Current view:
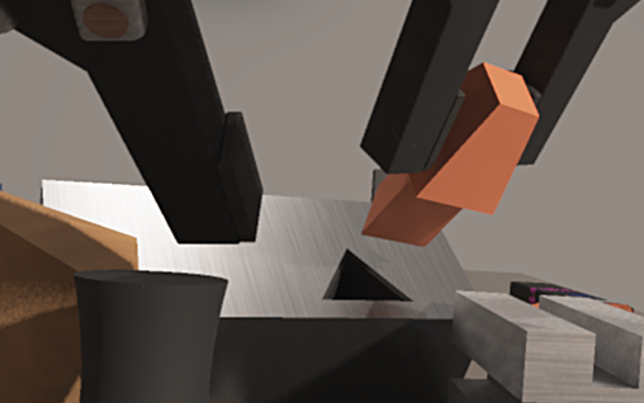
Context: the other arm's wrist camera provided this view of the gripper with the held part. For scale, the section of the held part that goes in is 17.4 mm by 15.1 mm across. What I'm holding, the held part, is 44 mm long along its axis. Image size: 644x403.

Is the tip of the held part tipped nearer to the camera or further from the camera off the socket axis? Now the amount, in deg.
Further, 7°
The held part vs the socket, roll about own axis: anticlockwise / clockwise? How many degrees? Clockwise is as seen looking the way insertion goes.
Anticlockwise, 4°
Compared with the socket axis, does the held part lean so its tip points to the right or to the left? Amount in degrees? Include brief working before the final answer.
Tip at (386,223)
30 mm back along its center line: (468,135)
If it were straight, that would be at (427,105)
The difference has a component of 48.5 px to the right
At about 4.95 px/mm, that's 48.5 / 4.95 = 9.8 mm
Its back end leans asin(9.8 / 30) = 19° that way, so its tip points to the left
Answer: Left, 19°
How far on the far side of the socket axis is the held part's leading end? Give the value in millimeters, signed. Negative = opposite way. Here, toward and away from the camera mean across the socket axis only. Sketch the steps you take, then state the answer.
Tip at (386,223), socket at (361,282)
Gap along the axis ≈ 10.7 mm
Pushed straight in, it lands at (373,261)
Its miss has a component of 23.5 px further from the camera
Scale that way ≈ 2.63 px/mm
Offset = 23.5 / 2.63 = 8.9 mm
Answer: 8.9
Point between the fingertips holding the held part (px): (452,155)
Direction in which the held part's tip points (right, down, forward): [-0.59, 0.59, 0.55]
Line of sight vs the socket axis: 54°
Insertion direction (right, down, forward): [-0.31, 0.80, 0.52]
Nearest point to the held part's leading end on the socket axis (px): (374,243)
